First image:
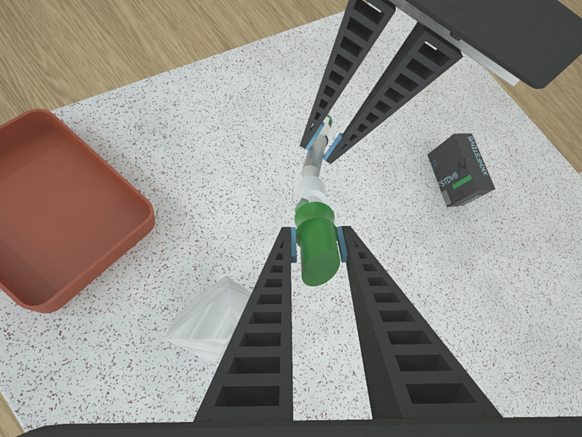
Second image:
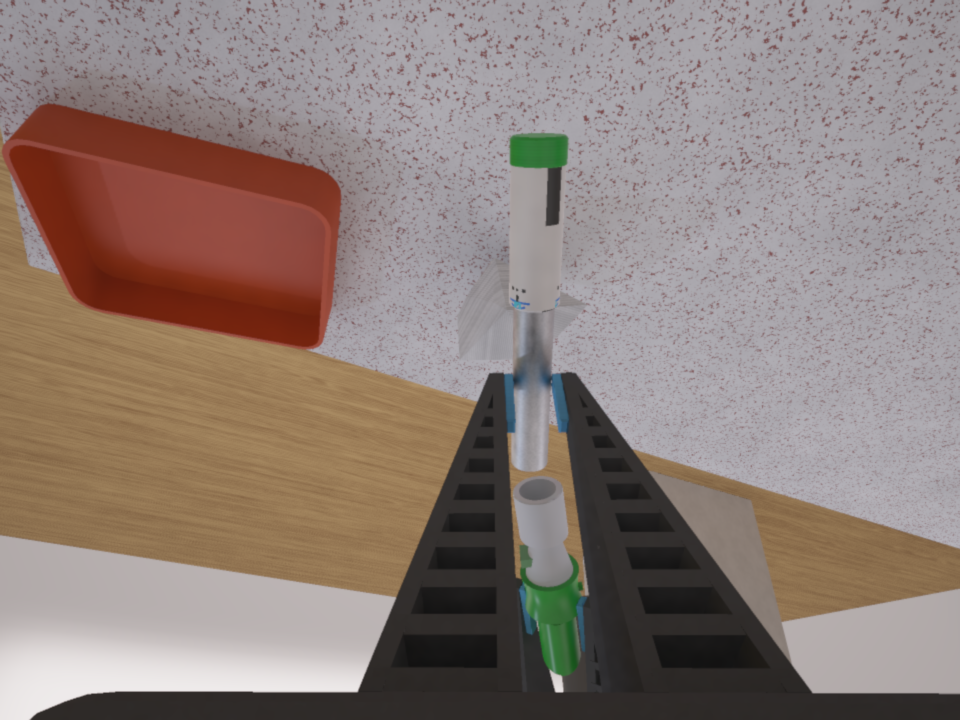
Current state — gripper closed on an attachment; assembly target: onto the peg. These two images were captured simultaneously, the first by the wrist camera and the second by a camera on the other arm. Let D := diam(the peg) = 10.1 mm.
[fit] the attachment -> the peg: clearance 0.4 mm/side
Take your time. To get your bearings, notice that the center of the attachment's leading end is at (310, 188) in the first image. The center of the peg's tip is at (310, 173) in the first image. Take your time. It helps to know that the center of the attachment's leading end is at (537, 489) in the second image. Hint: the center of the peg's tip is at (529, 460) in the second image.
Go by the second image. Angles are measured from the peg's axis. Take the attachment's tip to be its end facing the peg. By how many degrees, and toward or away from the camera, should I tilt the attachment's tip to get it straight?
5 degrees, toward the camera.
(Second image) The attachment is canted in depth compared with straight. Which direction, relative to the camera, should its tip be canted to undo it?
Toward the camera
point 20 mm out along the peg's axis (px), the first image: (305, 191)
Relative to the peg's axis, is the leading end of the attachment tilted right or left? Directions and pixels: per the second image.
left
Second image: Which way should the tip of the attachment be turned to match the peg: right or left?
Right
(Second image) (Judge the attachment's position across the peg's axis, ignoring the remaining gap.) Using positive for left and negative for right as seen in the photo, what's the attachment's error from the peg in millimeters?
-2.6 mm
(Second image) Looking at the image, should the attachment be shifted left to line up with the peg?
Yes
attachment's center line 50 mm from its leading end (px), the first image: (318, 248)
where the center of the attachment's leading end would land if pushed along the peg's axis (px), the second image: (538, 457)
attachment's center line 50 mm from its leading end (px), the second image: (556, 621)
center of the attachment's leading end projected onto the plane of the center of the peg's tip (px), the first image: (313, 178)
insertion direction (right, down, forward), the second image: [-0.01, -0.90, -0.44]
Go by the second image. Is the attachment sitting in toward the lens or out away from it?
out
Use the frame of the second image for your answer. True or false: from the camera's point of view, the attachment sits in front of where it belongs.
False
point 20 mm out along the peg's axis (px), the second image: (527, 515)
